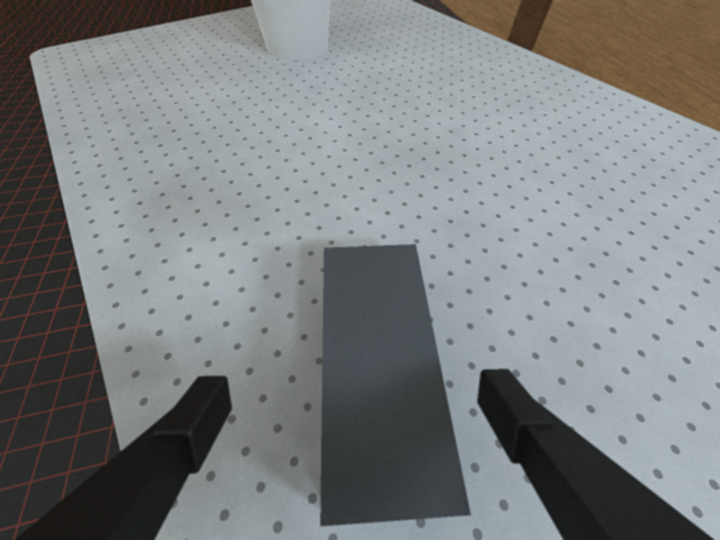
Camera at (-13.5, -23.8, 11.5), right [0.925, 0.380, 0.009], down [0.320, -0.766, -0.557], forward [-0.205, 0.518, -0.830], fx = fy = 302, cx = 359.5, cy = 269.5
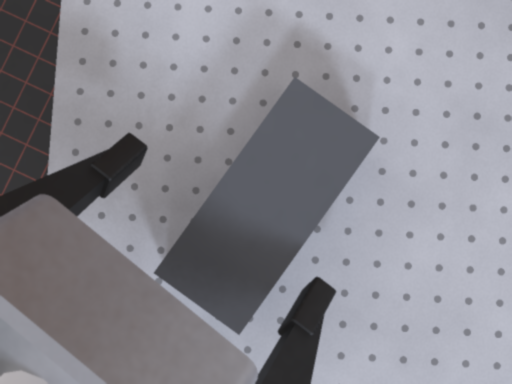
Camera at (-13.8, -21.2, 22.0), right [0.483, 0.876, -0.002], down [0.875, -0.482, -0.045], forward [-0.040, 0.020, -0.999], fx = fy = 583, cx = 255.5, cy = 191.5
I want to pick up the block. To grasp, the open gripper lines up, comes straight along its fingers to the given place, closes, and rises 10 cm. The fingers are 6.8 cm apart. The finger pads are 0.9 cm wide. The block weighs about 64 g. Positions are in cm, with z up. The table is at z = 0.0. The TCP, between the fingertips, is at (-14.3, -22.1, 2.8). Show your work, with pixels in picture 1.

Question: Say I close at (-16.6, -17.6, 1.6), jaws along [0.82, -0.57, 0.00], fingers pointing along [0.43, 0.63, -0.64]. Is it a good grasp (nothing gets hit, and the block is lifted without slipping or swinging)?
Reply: Open fingertips: (306, 212) and (396, 331)
Their height above the table: 1.6 cm
Way in: a finger hits the block at (362, 373).
Answer: No
